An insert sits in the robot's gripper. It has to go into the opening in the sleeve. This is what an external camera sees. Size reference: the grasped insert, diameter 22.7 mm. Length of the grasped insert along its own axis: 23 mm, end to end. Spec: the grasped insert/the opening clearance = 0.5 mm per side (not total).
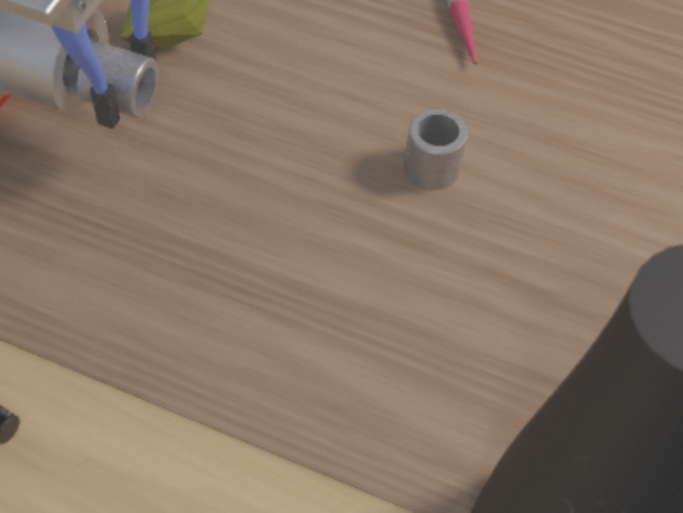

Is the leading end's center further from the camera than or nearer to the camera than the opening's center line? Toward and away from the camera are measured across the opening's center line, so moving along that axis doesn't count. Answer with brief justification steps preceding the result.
Leading end at (93, 71), opening at (81, 62)
Gap along the axis ≈ 4.5 mm
Pushed straight in, it lands at (82, 68)
Its miss has a component of 3.0 px further from the camera
Scale that way ≈ 1.22 px/mm
Offset = 3.0 / 1.22 = 2.5 mm
Answer: further
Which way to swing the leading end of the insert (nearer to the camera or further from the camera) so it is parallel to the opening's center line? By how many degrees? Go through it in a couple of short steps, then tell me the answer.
If it were straight, the insert would be seen about 64° from end-on
It's seen about 64° from end-on
Its rear end leans 64 - 64 = 0°
Answer: 0 degrees
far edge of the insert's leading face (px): (105, 76)
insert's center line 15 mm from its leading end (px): (127, 83)
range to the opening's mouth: 44.9 cm
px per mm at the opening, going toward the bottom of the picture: 2.7
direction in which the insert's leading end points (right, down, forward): [-0.90, -0.35, 0.25]
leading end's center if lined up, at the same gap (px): (91, 66)
